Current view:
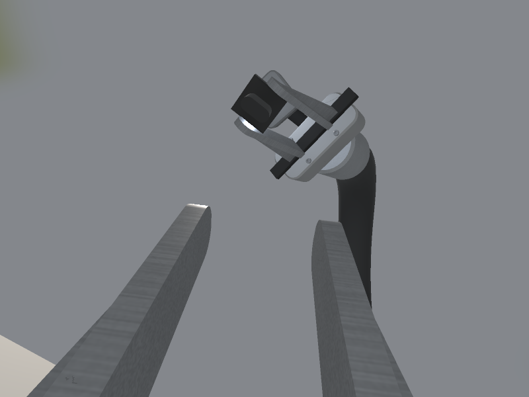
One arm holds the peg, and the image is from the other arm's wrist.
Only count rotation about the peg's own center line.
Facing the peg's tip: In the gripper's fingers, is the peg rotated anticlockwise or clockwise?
Anticlockwise

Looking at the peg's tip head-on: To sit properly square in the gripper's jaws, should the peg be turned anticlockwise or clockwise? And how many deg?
Clockwise, 4°
